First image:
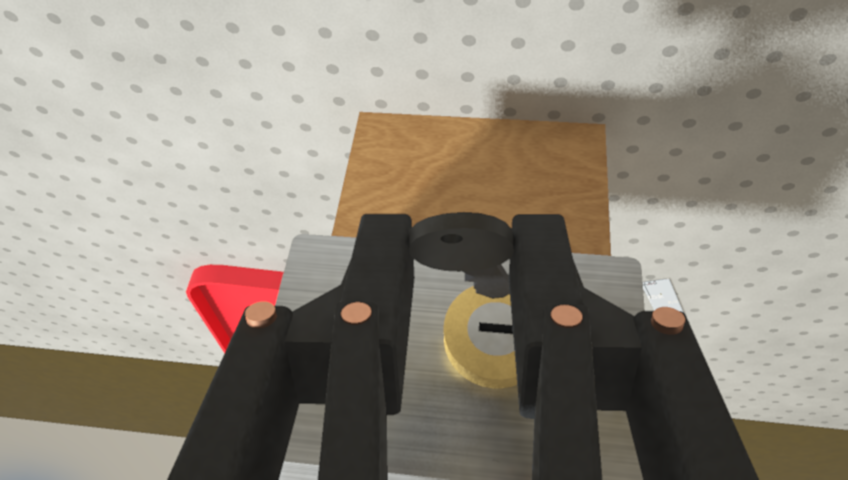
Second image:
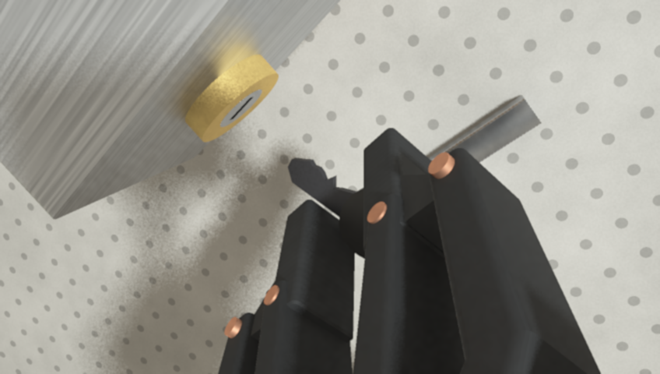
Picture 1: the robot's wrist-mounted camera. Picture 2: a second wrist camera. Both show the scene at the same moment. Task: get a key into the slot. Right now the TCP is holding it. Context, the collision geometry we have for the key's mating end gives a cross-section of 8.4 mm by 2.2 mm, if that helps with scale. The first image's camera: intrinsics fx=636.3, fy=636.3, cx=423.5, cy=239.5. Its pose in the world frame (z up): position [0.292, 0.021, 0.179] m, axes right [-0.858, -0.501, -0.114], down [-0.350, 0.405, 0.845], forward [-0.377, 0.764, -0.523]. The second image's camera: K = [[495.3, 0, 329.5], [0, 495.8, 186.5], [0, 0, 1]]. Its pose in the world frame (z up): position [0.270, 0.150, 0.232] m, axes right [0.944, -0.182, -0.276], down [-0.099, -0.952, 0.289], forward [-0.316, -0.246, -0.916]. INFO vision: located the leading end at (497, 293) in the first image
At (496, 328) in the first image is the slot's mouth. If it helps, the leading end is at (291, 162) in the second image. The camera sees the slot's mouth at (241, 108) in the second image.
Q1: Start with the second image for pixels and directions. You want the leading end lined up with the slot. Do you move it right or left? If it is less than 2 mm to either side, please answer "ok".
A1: ok
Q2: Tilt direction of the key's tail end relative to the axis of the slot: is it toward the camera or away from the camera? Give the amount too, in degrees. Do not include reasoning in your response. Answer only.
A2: toward, 14 degrees
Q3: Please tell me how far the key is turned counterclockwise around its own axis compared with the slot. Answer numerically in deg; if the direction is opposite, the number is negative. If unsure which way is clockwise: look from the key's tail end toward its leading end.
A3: +4
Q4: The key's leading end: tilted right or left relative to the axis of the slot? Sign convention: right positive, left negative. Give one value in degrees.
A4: -11
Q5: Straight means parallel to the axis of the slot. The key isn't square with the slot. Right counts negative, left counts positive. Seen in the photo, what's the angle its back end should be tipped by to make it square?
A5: 11°
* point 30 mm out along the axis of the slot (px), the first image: (503, 269)
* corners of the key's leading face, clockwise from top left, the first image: (492, 289), (503, 288), (503, 297), (492, 298)
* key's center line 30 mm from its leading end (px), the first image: (457, 238)
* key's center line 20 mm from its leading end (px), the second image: (352, 206)
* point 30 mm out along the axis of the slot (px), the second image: (317, 193)
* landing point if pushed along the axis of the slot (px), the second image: (242, 107)
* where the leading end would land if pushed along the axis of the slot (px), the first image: (494, 329)
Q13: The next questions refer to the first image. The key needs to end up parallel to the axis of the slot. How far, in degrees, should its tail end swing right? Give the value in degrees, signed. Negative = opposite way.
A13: +16
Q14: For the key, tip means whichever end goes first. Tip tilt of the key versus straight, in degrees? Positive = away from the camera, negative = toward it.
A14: +9°
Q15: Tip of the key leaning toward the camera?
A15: No
